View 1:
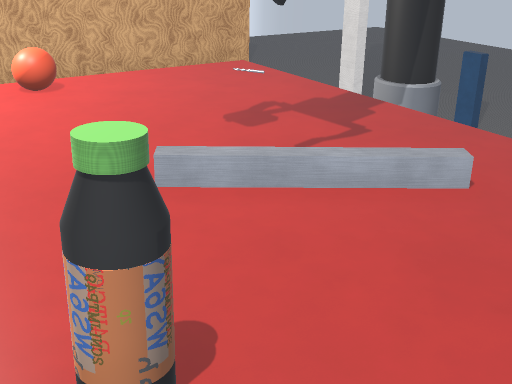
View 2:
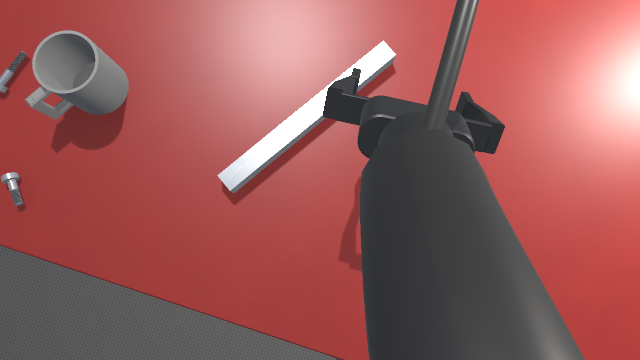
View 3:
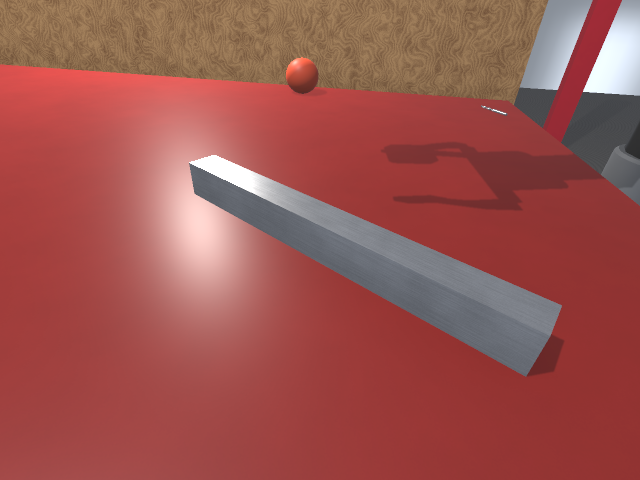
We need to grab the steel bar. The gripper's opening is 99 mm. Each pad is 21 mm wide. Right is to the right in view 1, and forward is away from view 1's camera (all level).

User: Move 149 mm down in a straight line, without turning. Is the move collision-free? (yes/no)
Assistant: no
